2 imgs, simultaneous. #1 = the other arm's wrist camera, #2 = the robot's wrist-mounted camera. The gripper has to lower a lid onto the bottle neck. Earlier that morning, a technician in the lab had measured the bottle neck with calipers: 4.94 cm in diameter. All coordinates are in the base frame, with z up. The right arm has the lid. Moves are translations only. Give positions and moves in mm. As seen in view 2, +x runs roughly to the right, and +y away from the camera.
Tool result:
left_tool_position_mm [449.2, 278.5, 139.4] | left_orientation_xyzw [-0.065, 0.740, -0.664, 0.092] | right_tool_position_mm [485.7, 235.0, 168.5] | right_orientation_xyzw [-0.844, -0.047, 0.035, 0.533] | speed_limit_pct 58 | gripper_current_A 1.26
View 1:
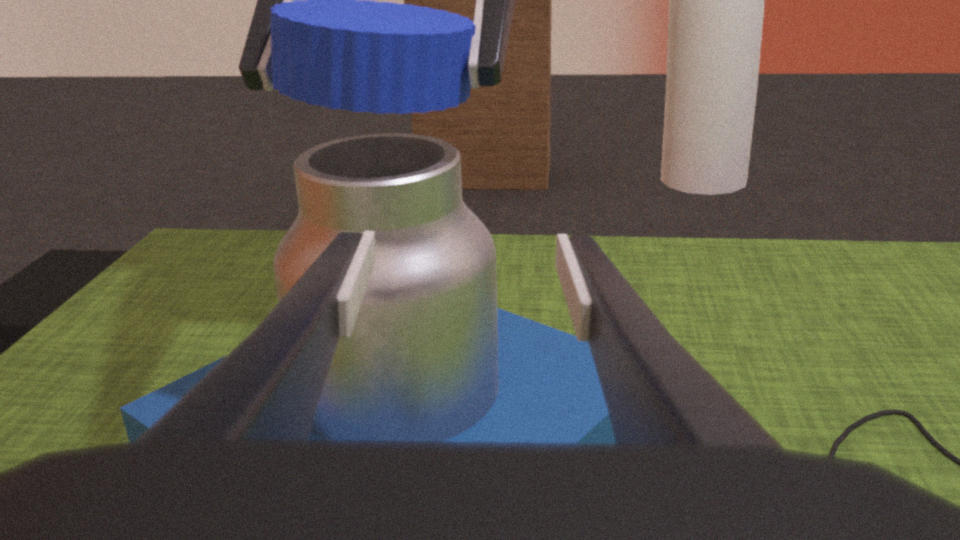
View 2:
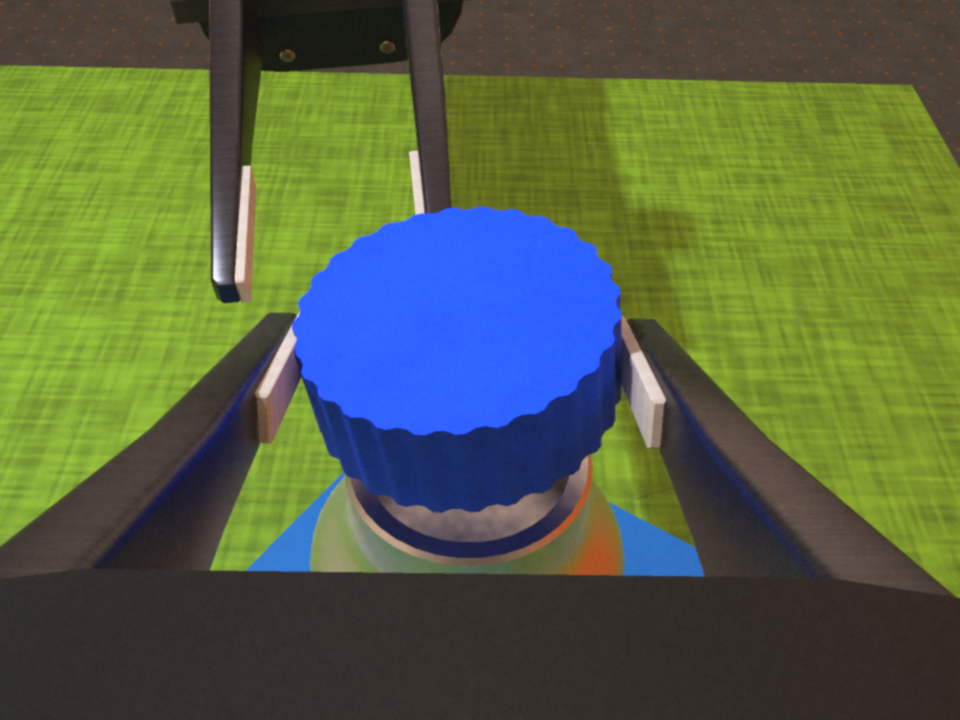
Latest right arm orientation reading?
[-0.844, -0.047, 0.035, 0.533]
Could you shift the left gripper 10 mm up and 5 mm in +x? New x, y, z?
[454.2, 278.5, 149.4]
